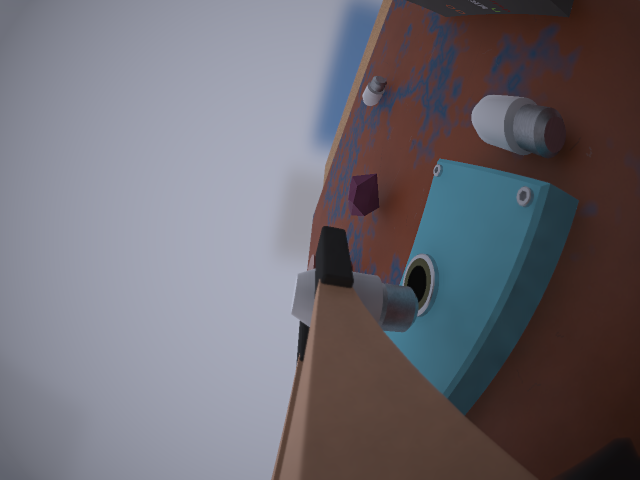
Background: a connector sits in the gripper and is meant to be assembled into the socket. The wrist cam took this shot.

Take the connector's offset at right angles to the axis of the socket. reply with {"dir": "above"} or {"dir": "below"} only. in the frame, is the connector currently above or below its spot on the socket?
{"dir": "below"}

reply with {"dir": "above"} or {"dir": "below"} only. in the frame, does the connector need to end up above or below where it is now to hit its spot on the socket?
{"dir": "above"}

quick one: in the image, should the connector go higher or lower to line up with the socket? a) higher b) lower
a

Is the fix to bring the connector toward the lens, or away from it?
Away from the lens, 17.1 mm.

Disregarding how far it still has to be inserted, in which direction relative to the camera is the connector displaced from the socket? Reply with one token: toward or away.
toward

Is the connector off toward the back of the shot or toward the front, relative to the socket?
Toward the front

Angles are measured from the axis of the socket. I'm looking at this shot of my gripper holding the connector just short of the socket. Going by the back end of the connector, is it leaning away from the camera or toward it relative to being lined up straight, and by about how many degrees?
Away from the camera, 2°
